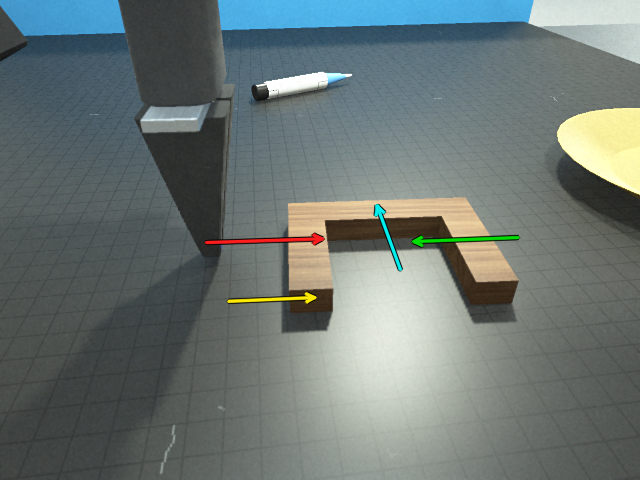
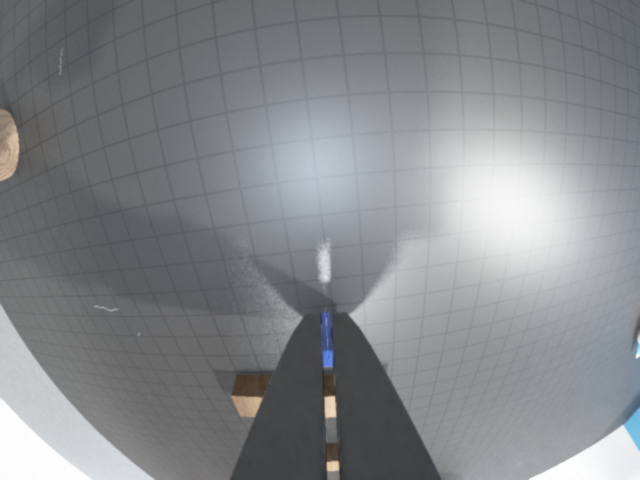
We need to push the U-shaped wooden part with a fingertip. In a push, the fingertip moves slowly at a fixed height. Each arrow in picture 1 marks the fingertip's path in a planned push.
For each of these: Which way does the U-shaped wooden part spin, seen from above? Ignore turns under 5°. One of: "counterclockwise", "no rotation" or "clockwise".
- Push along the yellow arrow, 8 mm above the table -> counterclockwise
